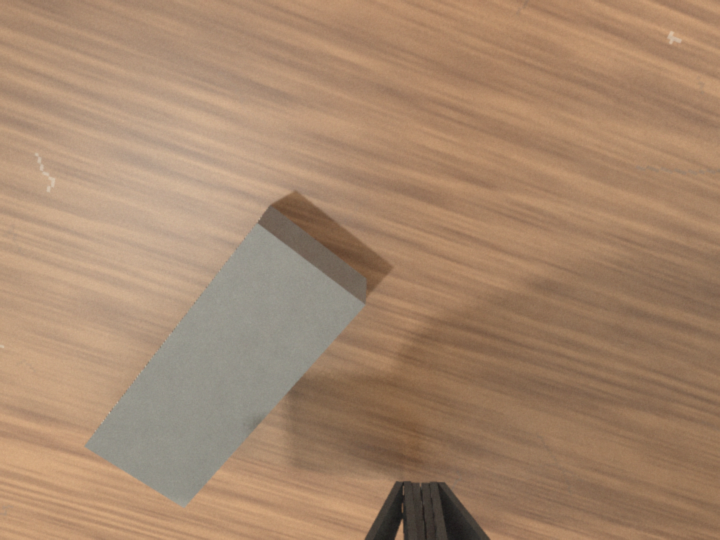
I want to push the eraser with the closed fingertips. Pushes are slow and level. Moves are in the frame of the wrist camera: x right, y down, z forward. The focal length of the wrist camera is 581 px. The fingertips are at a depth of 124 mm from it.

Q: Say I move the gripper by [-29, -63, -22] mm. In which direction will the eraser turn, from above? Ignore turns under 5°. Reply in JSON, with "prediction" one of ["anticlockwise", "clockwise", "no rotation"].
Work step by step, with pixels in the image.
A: The push goes from [419, 500] to [265, 193].
In the image, it goes mostly up.
The center of mass is at [225, 362]. Projected to the push's height, it's at [223, 366].
The push's line passes right of the center of mass.
Pushing up, right of the center of mass, turns it counterclockwise.
Answer: {"prediction": "anticlockwise"}
